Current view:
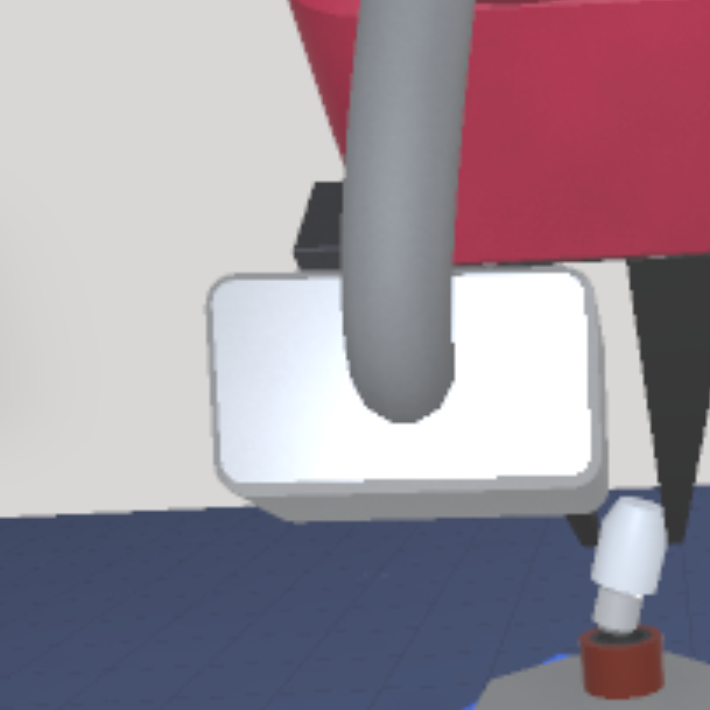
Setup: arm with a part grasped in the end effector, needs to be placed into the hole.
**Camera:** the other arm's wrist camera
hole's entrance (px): (620, 636)
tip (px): (613, 628)
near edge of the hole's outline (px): (621, 643)
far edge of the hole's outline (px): (620, 629)
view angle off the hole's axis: 73°
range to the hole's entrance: 34.7 cm
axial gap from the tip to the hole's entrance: 1.4 mm
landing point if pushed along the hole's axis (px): (613, 633)
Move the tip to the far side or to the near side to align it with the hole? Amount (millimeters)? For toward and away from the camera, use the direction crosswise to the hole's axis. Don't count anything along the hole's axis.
Can't tell exactly from this view: somewhere between 13.0 mm to the near side and 1.0 mm to the far side. A closer look or another angle would help.
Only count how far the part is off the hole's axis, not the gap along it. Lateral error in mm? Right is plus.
-1.9 mm
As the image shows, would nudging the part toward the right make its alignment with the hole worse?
No
